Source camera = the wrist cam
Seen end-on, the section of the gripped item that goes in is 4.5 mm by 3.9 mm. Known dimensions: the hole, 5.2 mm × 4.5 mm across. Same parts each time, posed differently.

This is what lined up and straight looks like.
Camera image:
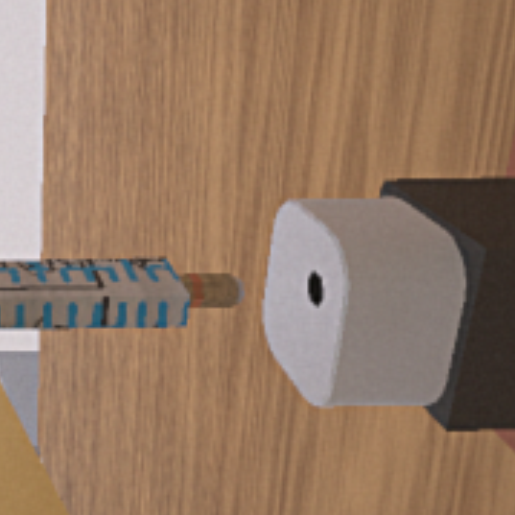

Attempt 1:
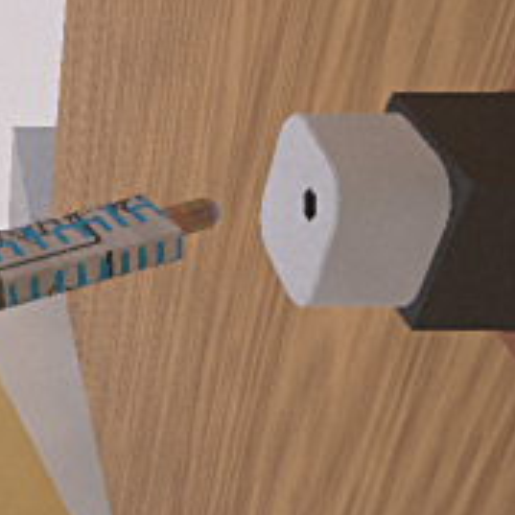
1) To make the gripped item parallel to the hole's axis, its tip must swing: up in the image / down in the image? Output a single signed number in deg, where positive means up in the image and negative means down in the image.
-14
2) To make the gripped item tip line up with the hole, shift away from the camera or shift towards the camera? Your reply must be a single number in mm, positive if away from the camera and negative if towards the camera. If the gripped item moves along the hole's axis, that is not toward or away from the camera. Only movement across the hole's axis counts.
1.0
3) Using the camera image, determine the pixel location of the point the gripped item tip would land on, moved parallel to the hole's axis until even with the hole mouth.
x=312, y=210

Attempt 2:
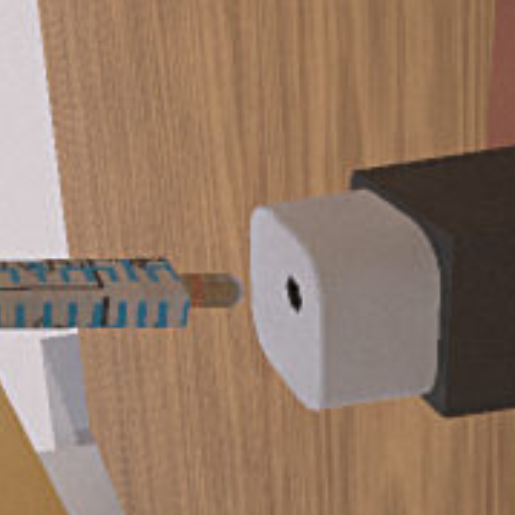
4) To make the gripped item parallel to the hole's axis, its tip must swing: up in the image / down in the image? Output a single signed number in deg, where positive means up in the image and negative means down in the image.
8
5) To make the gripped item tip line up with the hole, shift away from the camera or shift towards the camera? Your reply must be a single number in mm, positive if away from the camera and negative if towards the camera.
0.5
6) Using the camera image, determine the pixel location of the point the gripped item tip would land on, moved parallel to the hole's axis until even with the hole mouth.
x=292, y=282

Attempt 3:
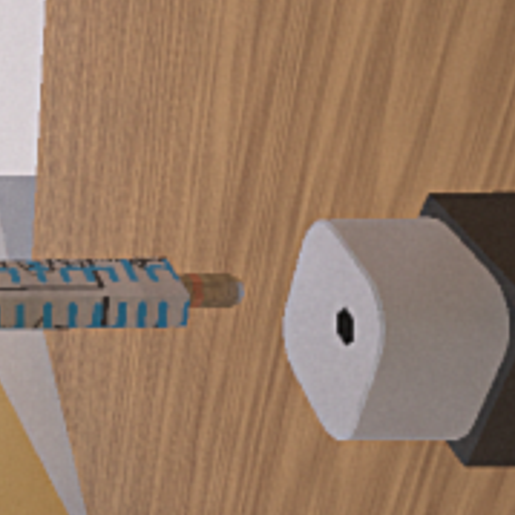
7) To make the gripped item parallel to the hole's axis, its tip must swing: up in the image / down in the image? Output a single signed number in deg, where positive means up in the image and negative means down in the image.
0
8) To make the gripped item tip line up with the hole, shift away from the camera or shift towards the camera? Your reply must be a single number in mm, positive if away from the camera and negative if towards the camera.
-5.8
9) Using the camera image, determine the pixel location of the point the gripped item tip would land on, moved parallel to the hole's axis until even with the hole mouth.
x=321, y=288

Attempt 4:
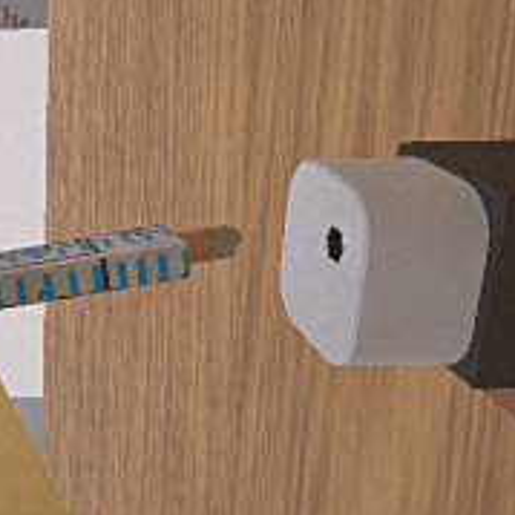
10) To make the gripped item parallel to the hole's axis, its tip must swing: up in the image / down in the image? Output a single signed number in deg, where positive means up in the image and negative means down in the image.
-9
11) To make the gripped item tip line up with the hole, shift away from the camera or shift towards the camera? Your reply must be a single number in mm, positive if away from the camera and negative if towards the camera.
-1.3
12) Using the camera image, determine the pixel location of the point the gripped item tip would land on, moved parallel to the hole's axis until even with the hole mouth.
x=329, y=237

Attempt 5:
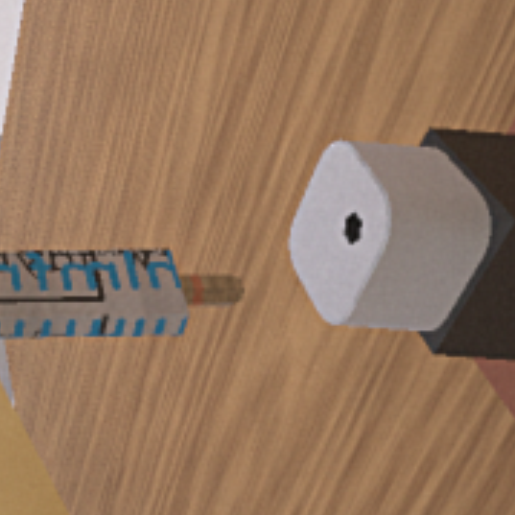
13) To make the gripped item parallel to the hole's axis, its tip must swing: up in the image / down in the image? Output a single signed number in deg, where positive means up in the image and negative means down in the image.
-5
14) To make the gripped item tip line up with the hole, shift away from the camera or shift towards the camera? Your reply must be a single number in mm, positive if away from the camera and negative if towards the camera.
12.5
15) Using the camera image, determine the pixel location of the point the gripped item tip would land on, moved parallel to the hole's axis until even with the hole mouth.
x=401, y=302

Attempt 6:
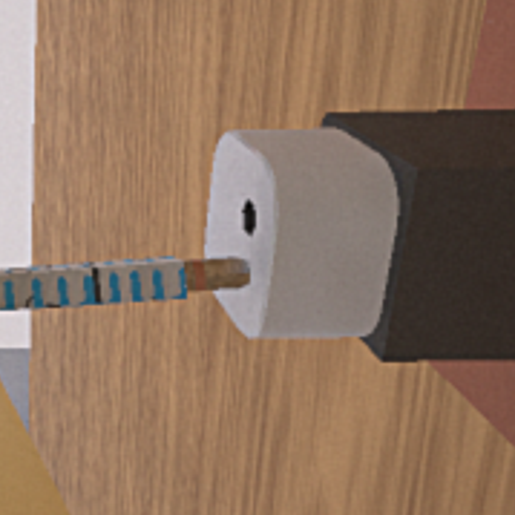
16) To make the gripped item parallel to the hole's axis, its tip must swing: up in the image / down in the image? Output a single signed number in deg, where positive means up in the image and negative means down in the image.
-4
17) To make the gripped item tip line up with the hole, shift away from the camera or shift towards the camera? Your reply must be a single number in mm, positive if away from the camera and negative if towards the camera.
2.5
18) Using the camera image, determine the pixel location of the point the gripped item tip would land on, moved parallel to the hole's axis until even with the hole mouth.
x=259, y=271
